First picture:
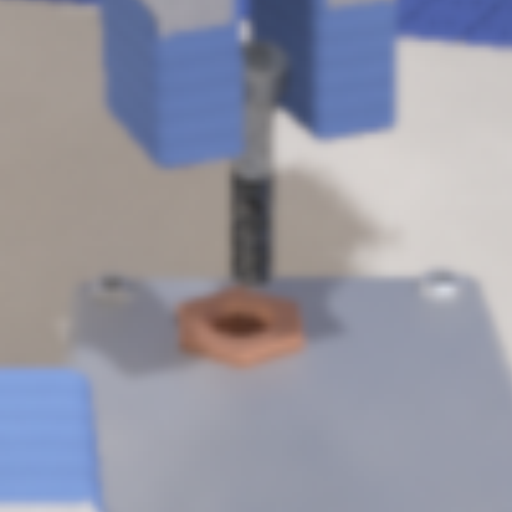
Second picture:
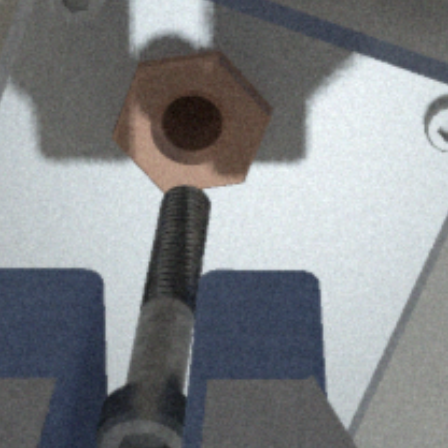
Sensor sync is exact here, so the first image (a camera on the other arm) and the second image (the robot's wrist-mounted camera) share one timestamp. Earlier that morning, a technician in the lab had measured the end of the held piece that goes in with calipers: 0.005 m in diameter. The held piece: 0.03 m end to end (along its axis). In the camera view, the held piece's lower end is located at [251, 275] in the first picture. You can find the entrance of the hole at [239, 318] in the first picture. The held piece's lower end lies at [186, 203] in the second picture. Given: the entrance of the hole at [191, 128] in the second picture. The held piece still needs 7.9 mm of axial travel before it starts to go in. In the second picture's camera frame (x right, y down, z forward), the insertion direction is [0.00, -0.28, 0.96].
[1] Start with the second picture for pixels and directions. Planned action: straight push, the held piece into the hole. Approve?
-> No. Tilt the held piece's tail end 11 deg towards the camera, pivoting on its tip. Move the held piece 4.3 mm towards the camera. Then slide it straight in.
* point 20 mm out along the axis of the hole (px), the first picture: [234, 164]
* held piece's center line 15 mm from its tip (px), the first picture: [252, 169]
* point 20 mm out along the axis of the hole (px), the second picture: [177, 225]
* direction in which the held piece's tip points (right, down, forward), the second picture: [0.05, -0.46, 0.89]
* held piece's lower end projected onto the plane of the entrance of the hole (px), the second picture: [191, 166]
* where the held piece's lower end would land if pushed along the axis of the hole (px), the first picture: [253, 336]
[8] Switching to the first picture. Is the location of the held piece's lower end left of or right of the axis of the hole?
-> right
